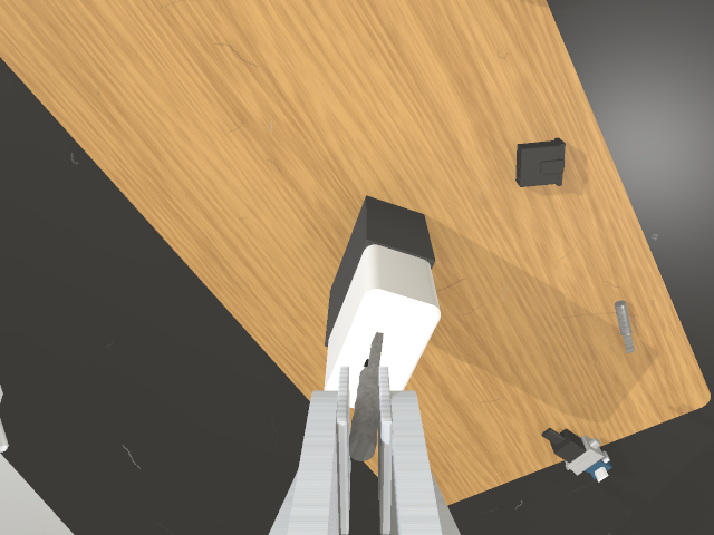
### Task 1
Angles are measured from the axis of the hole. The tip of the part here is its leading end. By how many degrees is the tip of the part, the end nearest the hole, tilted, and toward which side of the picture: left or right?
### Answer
6° to the right
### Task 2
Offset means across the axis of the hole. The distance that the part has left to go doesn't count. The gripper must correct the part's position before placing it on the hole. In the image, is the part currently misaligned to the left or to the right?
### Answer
To the right
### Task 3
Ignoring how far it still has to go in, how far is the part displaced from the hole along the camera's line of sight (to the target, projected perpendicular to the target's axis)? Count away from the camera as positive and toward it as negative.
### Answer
-54 mm
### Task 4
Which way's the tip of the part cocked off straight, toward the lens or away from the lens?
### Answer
Away
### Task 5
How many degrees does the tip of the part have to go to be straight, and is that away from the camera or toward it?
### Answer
2°, toward the camera
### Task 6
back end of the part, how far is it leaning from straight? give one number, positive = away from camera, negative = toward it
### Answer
-2°
